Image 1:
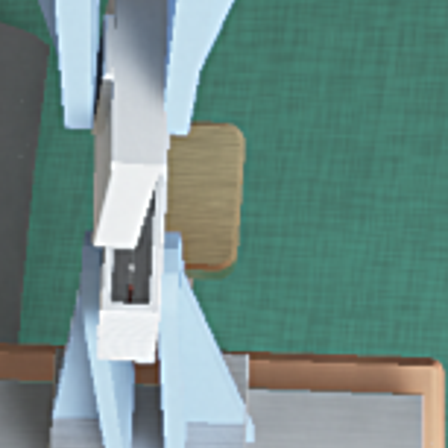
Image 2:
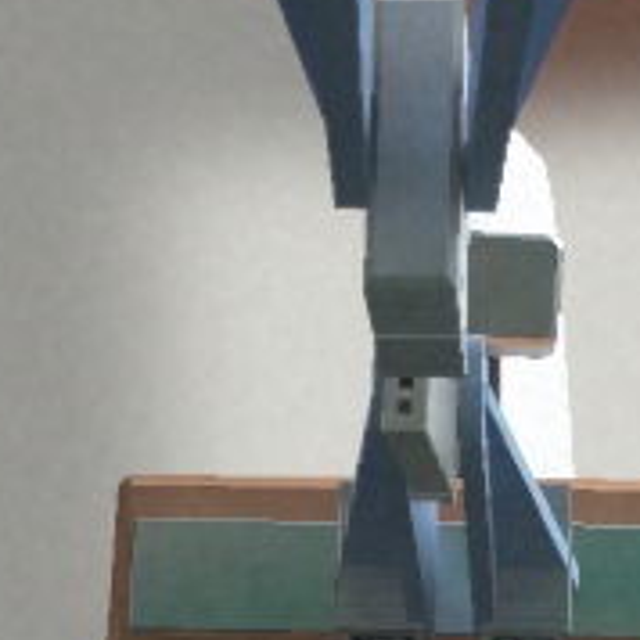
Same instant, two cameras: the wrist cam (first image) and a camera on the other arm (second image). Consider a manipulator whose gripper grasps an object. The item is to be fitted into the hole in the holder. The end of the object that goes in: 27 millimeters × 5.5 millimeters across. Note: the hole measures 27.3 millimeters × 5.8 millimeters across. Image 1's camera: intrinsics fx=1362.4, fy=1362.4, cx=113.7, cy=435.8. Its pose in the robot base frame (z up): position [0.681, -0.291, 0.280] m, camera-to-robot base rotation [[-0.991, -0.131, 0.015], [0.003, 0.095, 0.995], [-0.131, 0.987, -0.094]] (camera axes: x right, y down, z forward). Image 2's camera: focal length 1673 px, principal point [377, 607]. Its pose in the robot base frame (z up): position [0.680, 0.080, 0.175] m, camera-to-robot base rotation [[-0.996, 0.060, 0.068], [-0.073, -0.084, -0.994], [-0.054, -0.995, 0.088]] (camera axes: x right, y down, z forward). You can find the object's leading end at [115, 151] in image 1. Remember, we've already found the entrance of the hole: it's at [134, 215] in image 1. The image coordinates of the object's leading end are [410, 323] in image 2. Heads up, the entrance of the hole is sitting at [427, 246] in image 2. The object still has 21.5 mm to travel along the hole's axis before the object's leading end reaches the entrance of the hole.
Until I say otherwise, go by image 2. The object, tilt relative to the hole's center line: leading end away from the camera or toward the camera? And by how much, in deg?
Away, 1.3°
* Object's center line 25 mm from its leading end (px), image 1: [139, 54]
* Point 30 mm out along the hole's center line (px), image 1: [142, 121]
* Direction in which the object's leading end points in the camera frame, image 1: [-0.11, 0.24, 0.97]
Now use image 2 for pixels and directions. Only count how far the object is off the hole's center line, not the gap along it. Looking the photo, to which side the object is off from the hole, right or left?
Left
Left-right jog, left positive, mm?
-3.1 mm
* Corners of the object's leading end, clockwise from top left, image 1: [97, 56], [138, 59], [134, 248], [92, 246]
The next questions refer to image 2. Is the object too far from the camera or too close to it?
Too far from the camera, by 0.6 mm.
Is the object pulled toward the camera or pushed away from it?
pushed
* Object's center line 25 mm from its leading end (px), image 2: [438, 397]
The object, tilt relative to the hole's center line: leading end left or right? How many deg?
Left, 5.1°
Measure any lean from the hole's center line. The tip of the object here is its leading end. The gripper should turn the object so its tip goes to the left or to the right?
So the tip goes to the right.
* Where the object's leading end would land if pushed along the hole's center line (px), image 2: [398, 245]
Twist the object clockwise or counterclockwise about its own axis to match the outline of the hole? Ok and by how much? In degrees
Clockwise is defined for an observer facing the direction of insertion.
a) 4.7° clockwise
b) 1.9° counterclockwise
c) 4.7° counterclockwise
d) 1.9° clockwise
d
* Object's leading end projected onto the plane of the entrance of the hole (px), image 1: [113, 215]
